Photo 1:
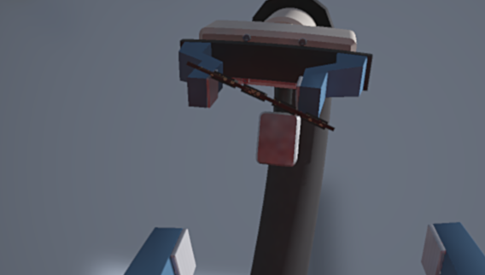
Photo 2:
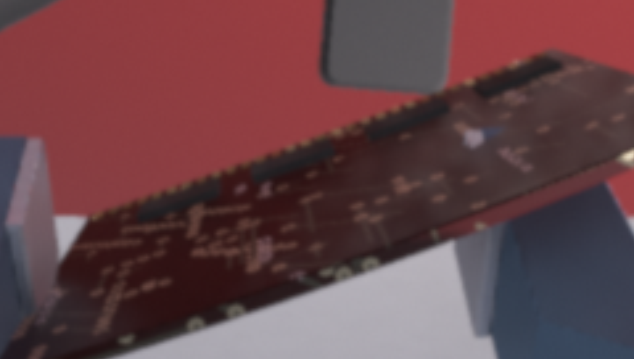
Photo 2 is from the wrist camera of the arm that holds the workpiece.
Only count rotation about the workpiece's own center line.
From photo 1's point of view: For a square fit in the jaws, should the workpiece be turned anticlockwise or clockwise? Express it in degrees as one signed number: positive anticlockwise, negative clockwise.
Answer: 18.9
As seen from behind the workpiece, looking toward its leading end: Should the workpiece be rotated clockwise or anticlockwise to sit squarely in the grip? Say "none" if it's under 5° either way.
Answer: Clockwise
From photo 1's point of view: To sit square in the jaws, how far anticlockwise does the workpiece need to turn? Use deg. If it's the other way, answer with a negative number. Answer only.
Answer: 18.9
